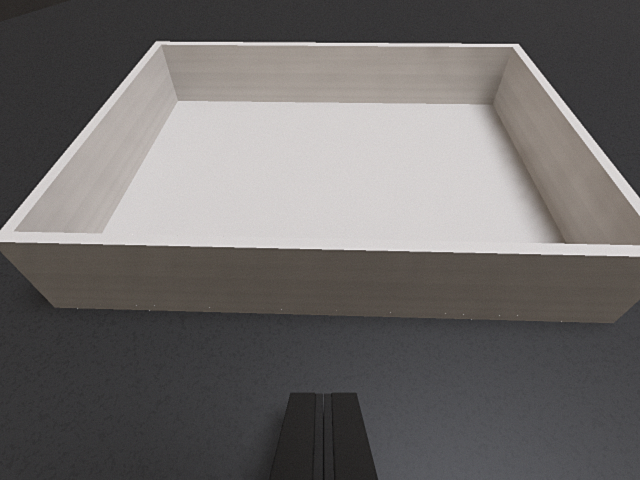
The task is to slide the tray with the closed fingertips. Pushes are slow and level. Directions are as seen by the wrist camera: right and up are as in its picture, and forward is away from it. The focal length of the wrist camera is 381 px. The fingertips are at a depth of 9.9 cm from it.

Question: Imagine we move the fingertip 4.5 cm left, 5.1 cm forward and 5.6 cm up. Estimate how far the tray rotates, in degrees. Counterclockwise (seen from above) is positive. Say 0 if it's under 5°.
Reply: -21

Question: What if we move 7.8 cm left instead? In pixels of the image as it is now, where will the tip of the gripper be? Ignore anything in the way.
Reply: (23, 417)

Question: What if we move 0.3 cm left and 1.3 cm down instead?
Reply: (313, 466)
